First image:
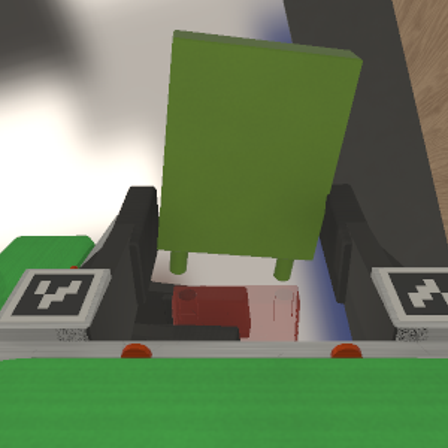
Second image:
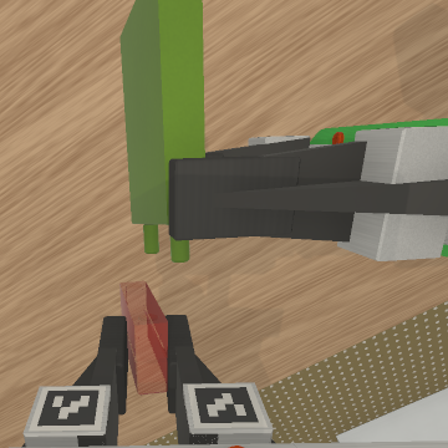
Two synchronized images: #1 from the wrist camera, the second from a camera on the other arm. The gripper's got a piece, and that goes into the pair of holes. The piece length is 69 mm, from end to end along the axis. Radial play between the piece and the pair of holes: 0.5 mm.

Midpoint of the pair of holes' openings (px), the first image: (235, 294)
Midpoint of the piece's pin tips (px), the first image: (230, 274)
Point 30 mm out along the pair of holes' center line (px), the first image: (234, 216)
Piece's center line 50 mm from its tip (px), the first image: (254, 119)
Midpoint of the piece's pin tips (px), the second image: (164, 257)
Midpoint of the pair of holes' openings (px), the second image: (140, 299)
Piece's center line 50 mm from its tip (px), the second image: (156, 79)
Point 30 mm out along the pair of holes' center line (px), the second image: (136, 206)
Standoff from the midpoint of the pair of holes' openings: 14.1 mm
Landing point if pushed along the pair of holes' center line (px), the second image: (165, 299)
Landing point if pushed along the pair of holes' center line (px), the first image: (230, 310)
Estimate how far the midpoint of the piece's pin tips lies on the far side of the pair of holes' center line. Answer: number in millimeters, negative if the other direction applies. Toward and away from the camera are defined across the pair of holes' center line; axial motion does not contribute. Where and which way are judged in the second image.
-0.2
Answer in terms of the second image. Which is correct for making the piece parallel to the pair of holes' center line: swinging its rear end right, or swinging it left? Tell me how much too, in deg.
Right, 1°
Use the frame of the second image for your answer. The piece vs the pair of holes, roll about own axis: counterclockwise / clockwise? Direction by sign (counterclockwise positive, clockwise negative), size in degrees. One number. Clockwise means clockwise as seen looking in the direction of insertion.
+5
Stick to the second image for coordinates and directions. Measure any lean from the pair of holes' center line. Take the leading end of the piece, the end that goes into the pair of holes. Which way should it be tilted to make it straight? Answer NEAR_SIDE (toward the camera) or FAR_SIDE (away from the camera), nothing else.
FAR_SIDE
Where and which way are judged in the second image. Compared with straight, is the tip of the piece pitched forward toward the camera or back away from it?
The tip is pitched forward toward the camera.
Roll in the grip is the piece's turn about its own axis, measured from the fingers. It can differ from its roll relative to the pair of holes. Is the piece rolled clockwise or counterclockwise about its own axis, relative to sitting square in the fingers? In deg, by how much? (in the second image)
Counterclockwise, 5°
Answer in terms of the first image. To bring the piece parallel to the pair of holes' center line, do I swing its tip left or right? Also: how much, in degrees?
Right, 8°
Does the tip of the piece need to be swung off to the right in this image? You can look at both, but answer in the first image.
Yes.
